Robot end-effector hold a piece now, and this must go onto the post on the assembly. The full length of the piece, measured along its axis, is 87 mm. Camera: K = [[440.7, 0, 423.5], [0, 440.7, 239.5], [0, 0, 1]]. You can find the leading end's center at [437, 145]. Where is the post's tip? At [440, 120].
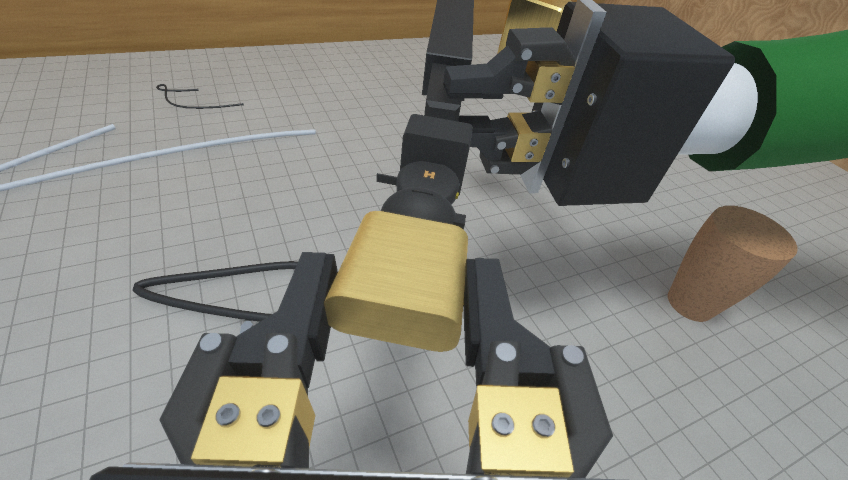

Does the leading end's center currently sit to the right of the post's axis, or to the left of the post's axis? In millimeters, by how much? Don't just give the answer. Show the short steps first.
Leading end at [437, 145], post at [440, 120]
Gap along the axis ≈ 29.8 mm
Pushed straight on, it lands at [442, 108]
Its miss has a component of 0.0 px to the right
Scale that way ≈ 2.23 px/mm
Offset = 0.0 / 2.23 = 0.0 mm
Answer: 0.0 mm
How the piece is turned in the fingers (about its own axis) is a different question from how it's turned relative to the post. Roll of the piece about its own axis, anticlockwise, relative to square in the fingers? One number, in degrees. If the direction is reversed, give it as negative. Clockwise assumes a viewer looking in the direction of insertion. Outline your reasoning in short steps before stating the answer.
Across its leading end, its midline runs from [407, 140] to [467, 151]
Square in the fingers, that would run from [407, 142] to [468, 149]
So it's rolled about 5° clockwise
Answer: -5
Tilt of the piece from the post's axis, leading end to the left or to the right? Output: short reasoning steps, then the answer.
Leading end at [437, 145]
50 mm back along its center line: [416, 228]
If it were straight, that would be at [427, 234]
The difference has a component of 11.5 px to the left
At about 3.17 px/mm, that's 11.5 / 3.17 = 3.6 mm
Its back end leans asin(3.6 / 50) = 4° that way, so its leading end points to the right
Answer: Right
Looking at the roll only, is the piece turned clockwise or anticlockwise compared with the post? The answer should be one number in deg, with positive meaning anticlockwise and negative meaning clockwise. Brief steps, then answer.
Across its leading end, its midline runs from [407, 140] to [467, 151]
Matched to the post, that would run from [407, 140] to [467, 151]
So it's rolled about 0°
Answer: 0
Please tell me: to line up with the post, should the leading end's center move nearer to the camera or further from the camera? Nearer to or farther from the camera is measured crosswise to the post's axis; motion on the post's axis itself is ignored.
Further
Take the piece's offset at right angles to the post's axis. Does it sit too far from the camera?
No.
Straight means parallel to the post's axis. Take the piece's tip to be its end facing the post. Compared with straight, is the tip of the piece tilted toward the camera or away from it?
The tip is tilted 2° away from the camera.
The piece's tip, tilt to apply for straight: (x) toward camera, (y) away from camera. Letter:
x
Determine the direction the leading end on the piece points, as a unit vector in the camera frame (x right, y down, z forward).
[0.16, -0.67, 0.72]
